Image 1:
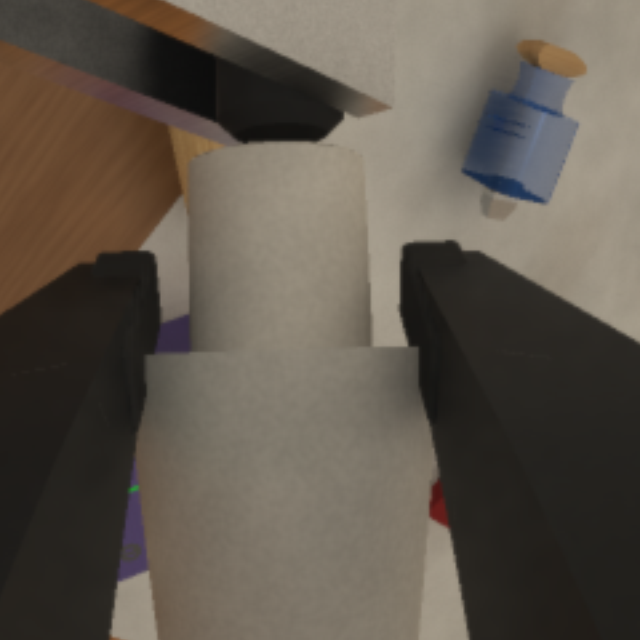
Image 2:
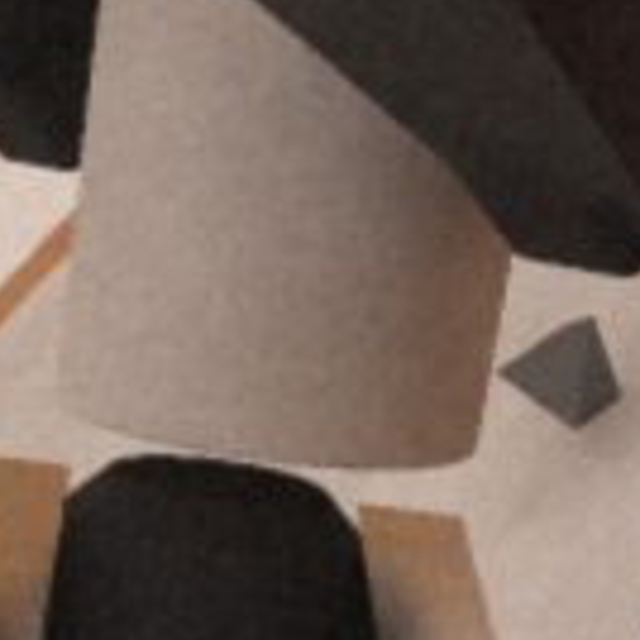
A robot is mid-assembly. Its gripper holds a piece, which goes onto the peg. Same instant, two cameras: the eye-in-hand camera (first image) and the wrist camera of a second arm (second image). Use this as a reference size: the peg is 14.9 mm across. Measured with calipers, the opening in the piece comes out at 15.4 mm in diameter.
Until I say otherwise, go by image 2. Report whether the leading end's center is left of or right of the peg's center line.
right
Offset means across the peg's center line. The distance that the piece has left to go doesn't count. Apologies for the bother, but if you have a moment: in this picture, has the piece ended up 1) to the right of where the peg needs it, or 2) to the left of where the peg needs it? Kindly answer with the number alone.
1
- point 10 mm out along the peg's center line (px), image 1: x=284, y=221
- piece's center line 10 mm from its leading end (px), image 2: x=294, y=215
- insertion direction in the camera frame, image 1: [-0.02, -0.97, 0.23]
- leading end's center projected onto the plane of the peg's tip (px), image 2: x=254, y=480
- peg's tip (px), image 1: x=281, y=135
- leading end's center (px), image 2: x=262, y=424
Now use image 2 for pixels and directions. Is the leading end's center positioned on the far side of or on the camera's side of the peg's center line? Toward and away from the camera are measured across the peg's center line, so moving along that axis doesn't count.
far side
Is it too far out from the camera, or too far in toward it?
Too far out from the camera, 0.7 mm.
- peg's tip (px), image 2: x=217, y=478
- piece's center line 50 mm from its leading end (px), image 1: x=287, y=594
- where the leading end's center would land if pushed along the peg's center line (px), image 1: x=274, y=139
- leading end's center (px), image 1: x=275, y=163
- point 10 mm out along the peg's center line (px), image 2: x=248, y=272
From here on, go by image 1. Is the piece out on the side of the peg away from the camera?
Yes
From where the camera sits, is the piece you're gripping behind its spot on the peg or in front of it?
Behind
